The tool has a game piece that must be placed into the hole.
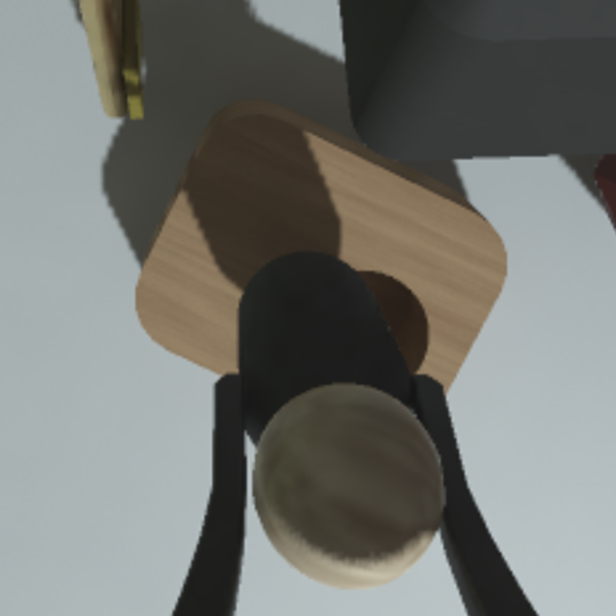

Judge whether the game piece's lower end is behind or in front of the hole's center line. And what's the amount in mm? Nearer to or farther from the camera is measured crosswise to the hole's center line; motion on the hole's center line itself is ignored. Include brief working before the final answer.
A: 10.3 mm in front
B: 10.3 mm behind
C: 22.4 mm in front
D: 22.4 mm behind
Leading end at (306, 319), hole at (361, 335)
Gap along the axis ≈ 12.4 mm
Pushed straight in, it lands at (301, 295)
Its miss has a component of 54.5 px toward the viewer
Scale that way ≈ 5.29 px/mm
Offset = 54.5 / 5.29 = 10.3 mm
So: A
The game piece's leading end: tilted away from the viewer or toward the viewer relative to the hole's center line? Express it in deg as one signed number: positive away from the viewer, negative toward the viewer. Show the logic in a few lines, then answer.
Leading end at (306, 319)
50 mm back along its center line: (339, 450)
If it were straight, that would be at (338, 465)
The difference has a component of 13.4 px toward the viewer
At about 7.93 px/mm, that's 13.4 / 7.93 = 1.7 mm
Its tail end leans asin(1.7 / 50) = 2° that way, so its leading end points away from the viewer
So: +2
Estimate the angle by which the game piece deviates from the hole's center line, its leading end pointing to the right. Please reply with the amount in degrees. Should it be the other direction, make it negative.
-1
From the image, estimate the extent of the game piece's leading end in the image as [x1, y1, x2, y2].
[240, 253, 373, 384]
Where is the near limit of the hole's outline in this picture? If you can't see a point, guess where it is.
(343, 272)
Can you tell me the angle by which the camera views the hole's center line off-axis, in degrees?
22°
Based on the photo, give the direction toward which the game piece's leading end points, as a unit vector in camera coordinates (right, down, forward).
[0.02, -0.07, 1.00]
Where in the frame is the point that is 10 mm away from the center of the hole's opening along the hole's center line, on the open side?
(369, 356)
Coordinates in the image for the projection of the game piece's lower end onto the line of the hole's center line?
(371, 362)
